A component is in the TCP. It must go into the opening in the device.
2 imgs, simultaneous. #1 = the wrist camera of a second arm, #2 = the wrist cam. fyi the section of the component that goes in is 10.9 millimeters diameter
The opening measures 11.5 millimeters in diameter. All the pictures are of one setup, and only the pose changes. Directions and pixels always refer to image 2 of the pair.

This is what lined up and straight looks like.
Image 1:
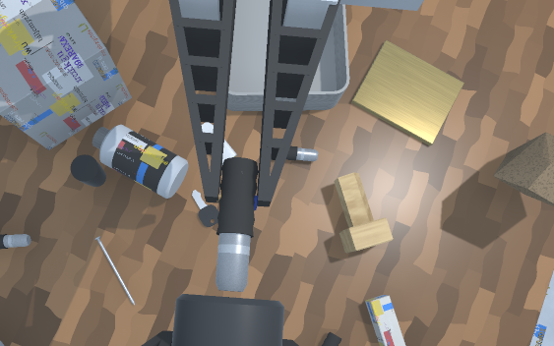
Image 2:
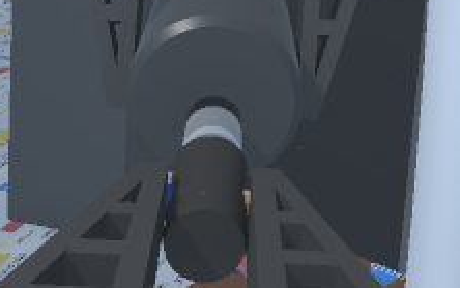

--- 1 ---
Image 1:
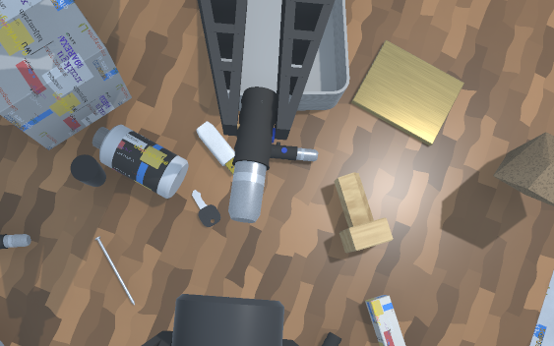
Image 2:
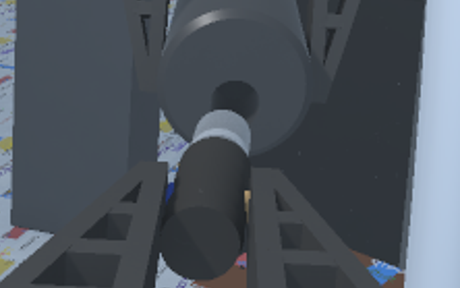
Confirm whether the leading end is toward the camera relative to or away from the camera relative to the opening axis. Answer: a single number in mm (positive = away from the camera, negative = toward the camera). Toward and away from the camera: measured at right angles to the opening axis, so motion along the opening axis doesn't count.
-4

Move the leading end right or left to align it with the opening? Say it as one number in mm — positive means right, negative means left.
2

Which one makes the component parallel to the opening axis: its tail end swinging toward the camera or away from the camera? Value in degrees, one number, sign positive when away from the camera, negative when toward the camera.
0.8
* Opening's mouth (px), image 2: (235, 104)
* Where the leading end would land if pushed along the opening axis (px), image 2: (225, 87)

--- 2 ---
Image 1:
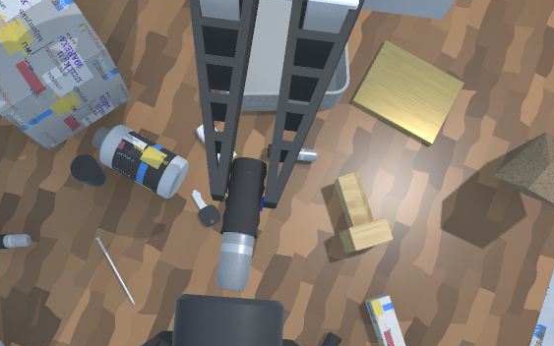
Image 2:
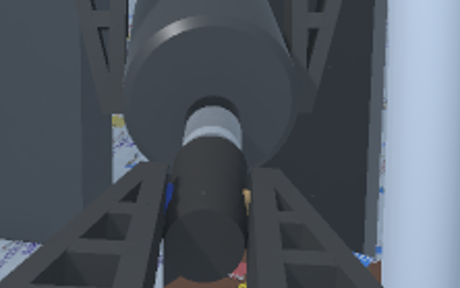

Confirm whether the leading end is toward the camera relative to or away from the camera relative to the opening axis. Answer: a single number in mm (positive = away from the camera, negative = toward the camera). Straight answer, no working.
0

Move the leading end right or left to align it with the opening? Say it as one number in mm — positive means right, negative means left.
0

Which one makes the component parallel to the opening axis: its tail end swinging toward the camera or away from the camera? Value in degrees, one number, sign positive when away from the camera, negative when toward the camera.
0.6
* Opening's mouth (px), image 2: (212, 123)
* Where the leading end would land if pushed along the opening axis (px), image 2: (212, 123)

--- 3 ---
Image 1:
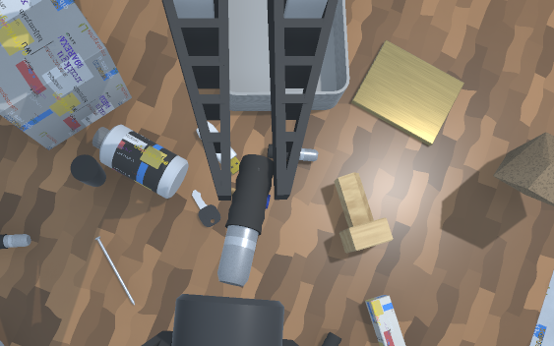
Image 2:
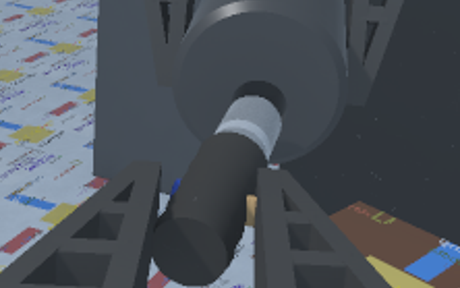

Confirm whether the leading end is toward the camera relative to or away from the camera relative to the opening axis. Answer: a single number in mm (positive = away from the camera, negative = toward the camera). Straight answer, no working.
0

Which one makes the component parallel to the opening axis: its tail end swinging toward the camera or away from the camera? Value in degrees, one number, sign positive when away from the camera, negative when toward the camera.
-4.6
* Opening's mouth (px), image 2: (258, 107)
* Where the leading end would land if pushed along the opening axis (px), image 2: (258, 106)

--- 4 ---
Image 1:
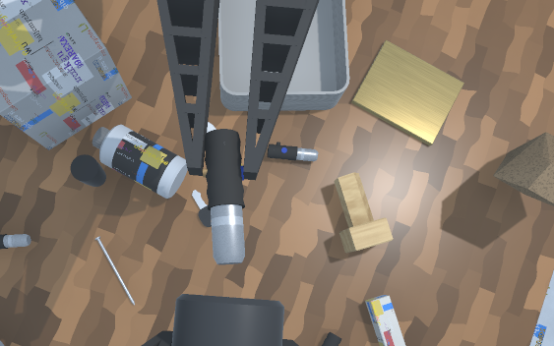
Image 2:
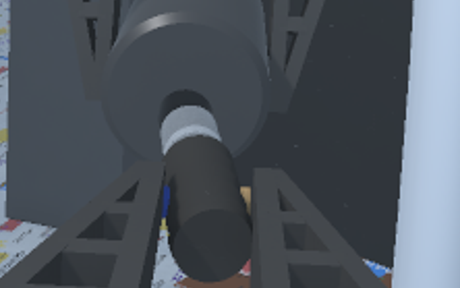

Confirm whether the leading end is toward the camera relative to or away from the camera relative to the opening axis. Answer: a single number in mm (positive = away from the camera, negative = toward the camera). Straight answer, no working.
-2

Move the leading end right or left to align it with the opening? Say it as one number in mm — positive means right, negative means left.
-1
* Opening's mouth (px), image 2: (185, 115)
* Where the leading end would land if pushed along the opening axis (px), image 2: (191, 105)
